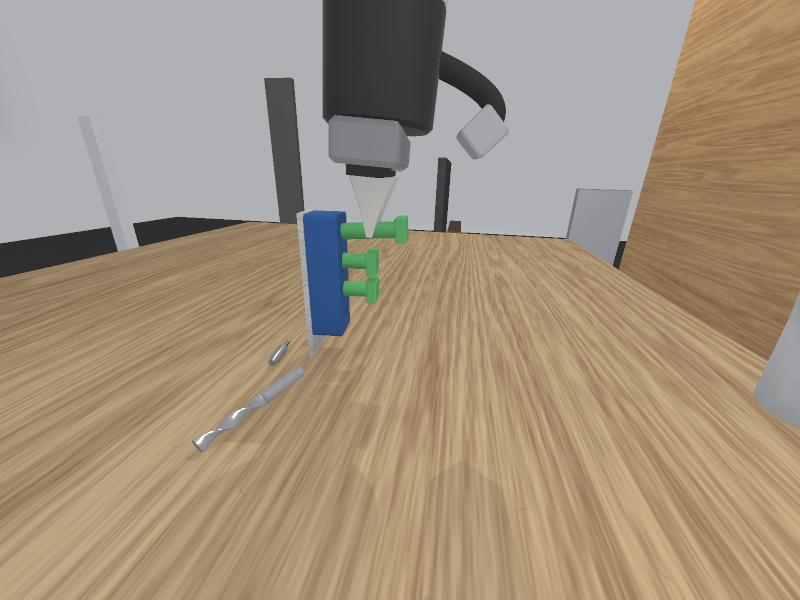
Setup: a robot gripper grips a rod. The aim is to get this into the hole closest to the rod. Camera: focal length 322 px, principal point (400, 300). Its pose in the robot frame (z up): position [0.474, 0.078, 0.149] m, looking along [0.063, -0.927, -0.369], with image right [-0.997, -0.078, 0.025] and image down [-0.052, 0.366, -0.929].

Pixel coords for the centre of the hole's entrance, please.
(342, 230)
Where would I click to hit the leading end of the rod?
(343, 231)
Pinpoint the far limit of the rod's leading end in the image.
(345, 231)
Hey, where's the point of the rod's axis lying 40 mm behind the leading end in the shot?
(394, 229)
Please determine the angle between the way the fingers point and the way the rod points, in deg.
81.7°
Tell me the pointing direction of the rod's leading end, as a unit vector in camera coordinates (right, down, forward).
[-0.99, 0.00, 0.15]
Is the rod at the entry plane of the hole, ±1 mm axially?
yes
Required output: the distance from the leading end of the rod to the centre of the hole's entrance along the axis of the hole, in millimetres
0.8 mm
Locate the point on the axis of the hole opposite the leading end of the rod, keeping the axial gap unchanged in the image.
(343, 230)
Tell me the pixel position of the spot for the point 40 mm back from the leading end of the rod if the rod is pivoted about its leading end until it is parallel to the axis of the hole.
(394, 233)
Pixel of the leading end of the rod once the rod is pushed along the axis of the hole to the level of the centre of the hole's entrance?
(342, 231)
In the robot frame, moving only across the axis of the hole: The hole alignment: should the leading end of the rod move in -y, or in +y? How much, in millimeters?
Can't tell exactly from this view: probably between 7.0 mm -y and 5.0 mm +y. I'd look again from closer, or from another side.
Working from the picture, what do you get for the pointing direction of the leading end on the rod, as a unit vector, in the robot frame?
[1.00, -0.06, -0.08]
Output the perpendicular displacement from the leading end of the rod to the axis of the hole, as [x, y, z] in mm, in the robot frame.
[0.0, -1.5, 0.1]
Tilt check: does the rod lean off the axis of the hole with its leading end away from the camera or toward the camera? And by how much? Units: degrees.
away, 4.4°
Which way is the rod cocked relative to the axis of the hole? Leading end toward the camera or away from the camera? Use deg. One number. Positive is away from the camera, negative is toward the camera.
4.4
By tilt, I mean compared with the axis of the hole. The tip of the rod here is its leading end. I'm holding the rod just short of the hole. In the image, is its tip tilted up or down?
Down
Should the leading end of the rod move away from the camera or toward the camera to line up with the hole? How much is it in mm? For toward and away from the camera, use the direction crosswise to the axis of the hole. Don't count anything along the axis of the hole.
Hard to tell from this view: probably between 2.0 mm toward and 11.0 mm away. I'd look again from closer, or from another side.
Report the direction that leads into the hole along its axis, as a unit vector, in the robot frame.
[1.00, 0.00, 0.00]
